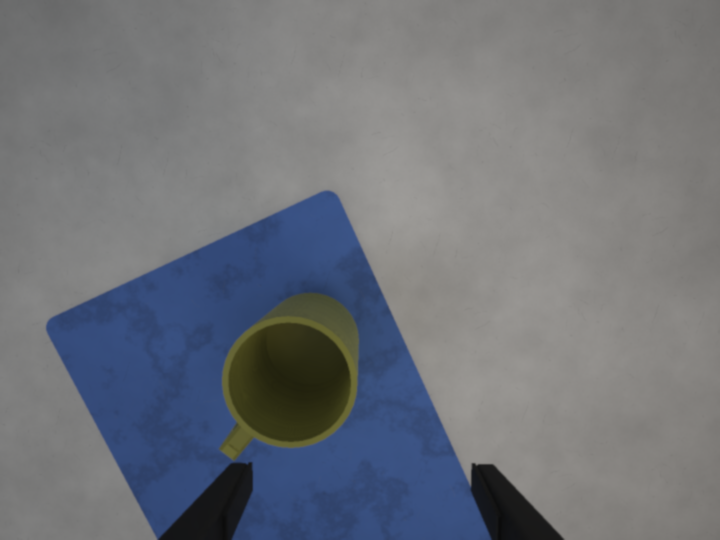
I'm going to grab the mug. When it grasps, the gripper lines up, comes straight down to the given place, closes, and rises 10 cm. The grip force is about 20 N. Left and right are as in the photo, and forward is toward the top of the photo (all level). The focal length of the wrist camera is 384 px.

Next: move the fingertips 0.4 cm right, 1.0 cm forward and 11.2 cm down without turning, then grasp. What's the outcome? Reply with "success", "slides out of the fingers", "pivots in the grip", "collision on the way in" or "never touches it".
success

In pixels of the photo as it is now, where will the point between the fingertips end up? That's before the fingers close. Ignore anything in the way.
(367, 351)

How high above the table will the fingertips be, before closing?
5.7 cm
